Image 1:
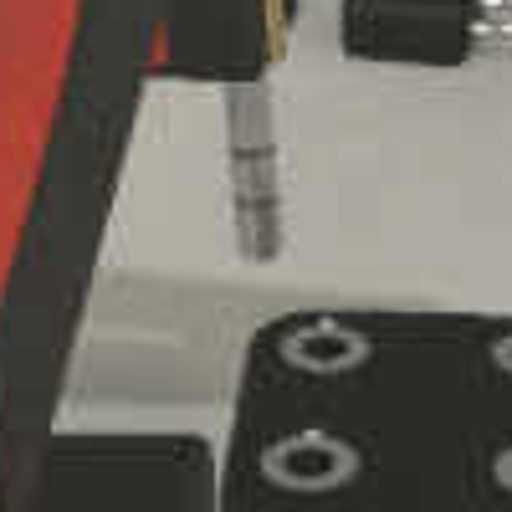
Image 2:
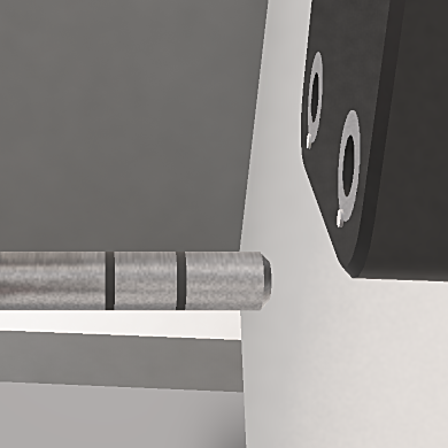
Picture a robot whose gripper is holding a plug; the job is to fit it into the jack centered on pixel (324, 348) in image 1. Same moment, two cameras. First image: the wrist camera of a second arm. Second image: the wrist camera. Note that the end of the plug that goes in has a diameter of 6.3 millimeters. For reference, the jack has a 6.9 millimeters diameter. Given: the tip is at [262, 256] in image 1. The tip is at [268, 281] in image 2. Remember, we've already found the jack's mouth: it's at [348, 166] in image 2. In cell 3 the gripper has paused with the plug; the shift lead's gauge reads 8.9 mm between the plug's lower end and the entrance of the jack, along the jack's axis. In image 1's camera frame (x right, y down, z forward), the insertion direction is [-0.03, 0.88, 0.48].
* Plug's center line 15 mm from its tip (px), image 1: [253, 158]
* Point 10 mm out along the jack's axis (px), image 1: [324, 284]
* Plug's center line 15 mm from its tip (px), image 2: [128, 281]
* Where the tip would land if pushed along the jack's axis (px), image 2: [351, 284]
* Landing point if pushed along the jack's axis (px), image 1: [263, 310]

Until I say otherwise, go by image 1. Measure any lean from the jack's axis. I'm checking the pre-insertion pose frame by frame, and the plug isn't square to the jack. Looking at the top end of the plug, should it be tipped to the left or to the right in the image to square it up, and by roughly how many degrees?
To the right, about 3.7°

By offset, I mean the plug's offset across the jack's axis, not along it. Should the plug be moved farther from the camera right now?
No

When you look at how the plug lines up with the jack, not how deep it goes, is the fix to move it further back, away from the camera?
No

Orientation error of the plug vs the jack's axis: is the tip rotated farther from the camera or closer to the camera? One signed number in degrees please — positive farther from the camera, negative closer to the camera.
-0.9

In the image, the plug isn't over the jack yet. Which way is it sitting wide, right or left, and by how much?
Left, 8.6 mm

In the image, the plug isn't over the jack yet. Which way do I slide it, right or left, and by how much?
Right, 8.6 mm

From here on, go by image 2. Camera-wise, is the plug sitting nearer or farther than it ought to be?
nearer

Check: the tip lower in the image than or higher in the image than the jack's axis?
Lower

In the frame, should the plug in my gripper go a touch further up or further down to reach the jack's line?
up
